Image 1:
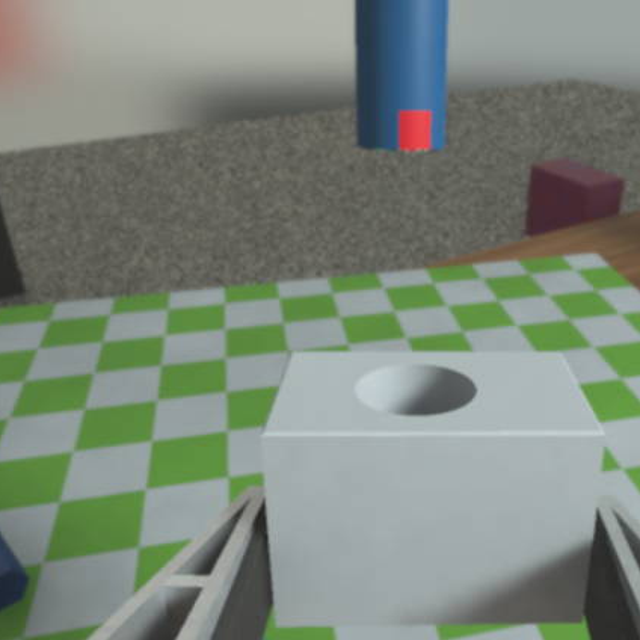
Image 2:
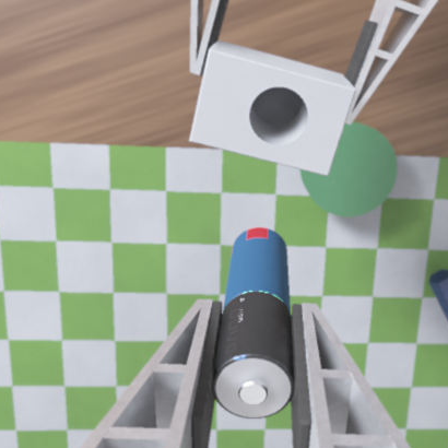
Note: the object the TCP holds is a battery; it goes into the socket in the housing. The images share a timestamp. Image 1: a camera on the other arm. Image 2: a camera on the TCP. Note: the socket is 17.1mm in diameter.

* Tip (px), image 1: [400, 148]
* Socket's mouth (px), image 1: [415, 388]
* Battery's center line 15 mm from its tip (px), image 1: [401, 48]
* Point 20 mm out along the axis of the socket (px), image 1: [417, 248]
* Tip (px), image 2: [259, 251]
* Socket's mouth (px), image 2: [278, 116]
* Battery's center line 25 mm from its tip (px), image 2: [257, 306]
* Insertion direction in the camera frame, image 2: [-0.02, -0.38, 0.92]
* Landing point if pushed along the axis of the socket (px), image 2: [260, 208]
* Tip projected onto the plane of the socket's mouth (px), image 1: [400, 318]
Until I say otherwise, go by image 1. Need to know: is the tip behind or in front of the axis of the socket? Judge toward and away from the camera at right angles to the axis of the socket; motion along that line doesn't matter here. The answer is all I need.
Behind
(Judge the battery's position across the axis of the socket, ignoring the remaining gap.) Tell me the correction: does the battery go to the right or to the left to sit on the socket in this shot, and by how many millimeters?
To the right, 2.5 millimeters
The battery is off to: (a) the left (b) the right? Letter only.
a
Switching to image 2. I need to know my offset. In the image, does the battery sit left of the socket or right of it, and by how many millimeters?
Left of it, 5.9 mm
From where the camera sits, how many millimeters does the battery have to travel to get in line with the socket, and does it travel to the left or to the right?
5.9 mm, to the right
